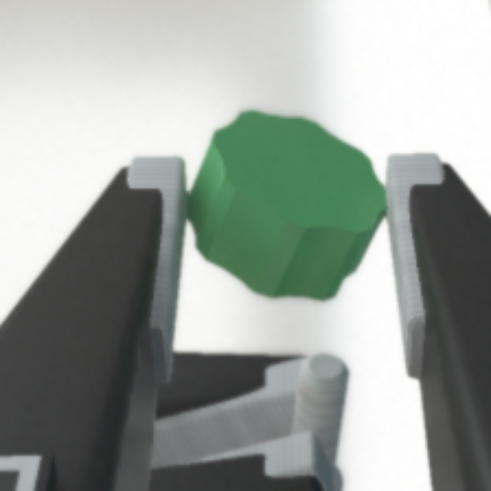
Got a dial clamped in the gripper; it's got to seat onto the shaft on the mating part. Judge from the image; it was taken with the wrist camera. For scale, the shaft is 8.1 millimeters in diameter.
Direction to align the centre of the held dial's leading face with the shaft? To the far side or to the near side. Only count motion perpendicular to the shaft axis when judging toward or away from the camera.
Far side
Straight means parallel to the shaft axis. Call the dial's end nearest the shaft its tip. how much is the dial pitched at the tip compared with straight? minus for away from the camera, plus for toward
+3.4°
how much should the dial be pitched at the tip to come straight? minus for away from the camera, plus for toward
-3.4°
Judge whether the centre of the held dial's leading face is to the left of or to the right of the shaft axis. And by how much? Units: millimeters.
11 mm left
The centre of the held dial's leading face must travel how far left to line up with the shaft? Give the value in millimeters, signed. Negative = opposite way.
-11
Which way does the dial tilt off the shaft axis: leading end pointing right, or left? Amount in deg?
15.6° left
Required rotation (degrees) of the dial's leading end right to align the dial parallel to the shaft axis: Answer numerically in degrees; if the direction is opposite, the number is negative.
15.6
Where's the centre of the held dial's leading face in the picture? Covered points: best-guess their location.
[270, 237]
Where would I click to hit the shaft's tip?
[326, 365]
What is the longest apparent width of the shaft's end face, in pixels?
34
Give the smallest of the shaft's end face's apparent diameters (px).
25
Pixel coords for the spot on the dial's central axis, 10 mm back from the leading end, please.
[294, 185]
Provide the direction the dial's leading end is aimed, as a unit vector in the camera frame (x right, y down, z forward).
[-0.36, 0.83, 0.43]
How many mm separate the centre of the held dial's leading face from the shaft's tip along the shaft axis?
26 mm
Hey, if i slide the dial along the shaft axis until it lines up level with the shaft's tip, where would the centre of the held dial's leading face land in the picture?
[257, 366]
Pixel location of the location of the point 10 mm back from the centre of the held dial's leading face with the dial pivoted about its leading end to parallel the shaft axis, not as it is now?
[276, 182]
